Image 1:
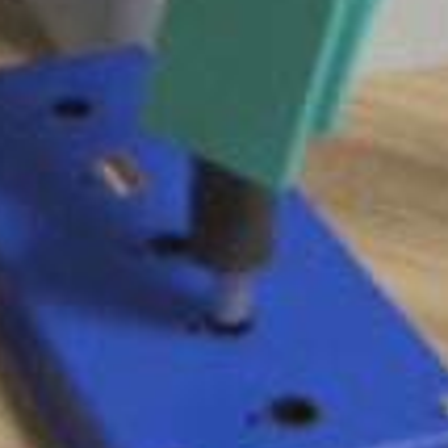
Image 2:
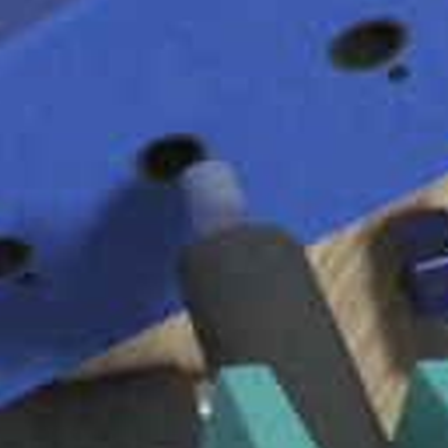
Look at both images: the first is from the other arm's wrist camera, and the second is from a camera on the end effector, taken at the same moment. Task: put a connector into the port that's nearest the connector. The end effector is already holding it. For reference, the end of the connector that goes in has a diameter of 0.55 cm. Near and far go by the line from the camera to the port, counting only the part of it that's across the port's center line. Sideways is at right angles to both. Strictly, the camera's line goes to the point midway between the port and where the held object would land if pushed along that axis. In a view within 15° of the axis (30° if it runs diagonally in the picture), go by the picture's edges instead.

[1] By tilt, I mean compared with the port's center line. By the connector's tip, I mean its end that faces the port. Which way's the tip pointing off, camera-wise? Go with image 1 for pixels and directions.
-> Toward the camera.
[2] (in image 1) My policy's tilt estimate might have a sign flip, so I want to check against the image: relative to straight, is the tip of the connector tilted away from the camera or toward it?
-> The tip is tilted toward the camera.
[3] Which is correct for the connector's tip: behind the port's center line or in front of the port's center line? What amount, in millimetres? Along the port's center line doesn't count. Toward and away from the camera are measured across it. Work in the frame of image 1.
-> In front, 2.4 mm
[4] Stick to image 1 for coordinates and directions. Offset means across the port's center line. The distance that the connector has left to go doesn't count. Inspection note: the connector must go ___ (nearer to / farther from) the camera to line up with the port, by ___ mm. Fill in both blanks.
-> Farther from, 2.4 mm
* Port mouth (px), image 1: [228, 323]
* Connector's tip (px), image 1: [228, 317]
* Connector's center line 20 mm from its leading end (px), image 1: [232, 196]
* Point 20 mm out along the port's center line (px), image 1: [232, 207]
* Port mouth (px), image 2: [170, 157]
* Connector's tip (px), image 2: [202, 171]
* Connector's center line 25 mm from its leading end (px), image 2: [290, 393]
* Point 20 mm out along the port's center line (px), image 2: [242, 322]
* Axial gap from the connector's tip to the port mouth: 2.7 mm
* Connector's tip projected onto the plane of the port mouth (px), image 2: [193, 151]
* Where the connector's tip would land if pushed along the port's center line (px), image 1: [228, 332]
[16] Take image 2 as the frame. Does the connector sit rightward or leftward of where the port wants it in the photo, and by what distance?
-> Rightward, 2.3 mm
